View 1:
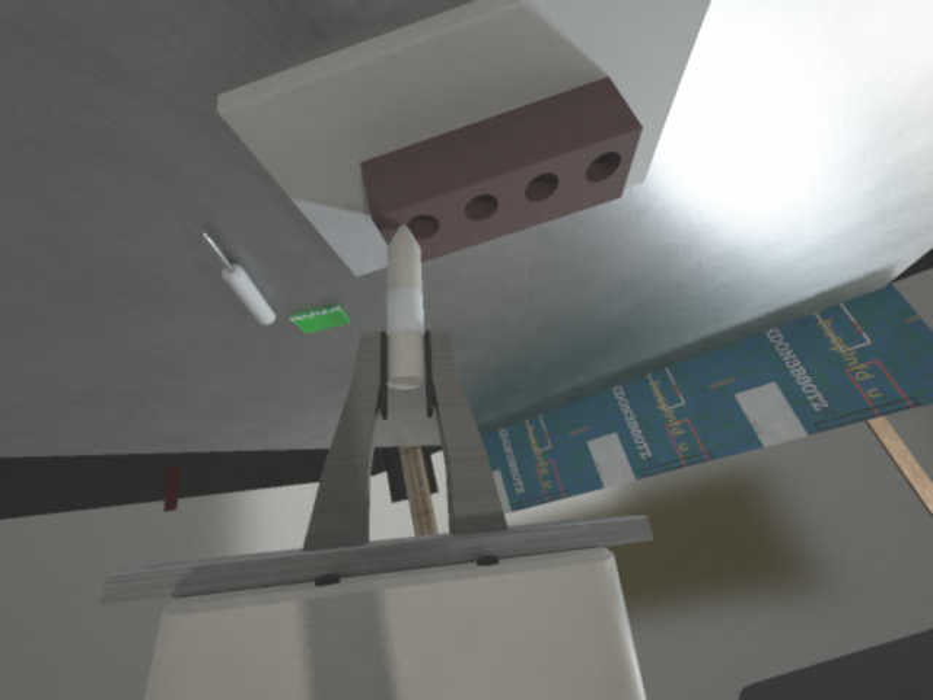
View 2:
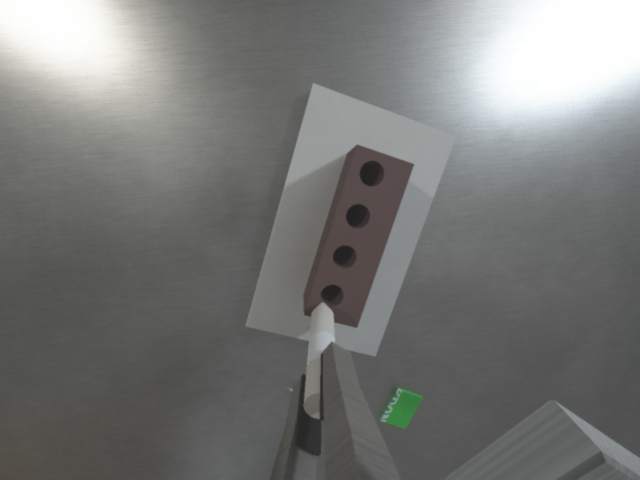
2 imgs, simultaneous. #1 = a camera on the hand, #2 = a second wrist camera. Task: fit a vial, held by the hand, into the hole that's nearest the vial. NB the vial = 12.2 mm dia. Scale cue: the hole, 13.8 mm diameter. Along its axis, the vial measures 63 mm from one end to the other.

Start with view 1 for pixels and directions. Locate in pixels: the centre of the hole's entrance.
(422, 227)

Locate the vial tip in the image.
(403, 227)

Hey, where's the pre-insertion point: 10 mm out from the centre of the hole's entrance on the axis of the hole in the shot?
(427, 247)

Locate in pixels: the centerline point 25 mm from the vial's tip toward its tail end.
(404, 281)

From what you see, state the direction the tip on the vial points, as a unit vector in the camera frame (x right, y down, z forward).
[-0.09, -0.91, 0.42]

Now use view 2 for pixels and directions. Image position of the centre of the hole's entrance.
(332, 295)

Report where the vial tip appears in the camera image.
(322, 304)

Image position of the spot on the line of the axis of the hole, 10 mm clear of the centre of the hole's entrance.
(334, 303)

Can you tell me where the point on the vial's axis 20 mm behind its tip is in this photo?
(322, 326)

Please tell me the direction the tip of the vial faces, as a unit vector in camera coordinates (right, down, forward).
[0.02, -0.31, 0.95]

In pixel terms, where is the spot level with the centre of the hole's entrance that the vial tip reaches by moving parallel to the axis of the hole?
(322, 304)

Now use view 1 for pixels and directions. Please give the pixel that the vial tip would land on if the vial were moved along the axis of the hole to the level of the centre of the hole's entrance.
(403, 226)

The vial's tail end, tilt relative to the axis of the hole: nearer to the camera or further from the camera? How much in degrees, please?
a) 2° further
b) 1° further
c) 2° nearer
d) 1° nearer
c

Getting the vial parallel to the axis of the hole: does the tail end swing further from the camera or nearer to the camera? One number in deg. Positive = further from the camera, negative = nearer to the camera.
2

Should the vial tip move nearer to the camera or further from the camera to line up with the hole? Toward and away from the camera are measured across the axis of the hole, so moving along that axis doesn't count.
further

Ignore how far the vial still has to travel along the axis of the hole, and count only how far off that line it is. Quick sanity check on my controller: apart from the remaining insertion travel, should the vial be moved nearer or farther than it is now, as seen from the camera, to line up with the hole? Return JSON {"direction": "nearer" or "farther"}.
{"direction": "farther"}

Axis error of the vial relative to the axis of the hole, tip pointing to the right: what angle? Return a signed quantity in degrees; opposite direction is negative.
10

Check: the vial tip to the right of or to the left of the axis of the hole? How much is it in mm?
7.0 mm left

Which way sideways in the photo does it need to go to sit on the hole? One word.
right

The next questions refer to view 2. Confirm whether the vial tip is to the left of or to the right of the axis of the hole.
left

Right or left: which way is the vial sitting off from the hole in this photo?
left

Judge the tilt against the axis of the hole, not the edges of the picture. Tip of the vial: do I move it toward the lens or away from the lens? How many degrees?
Away from the lens, 6°

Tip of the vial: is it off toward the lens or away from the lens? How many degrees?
Toward the lens, 6°
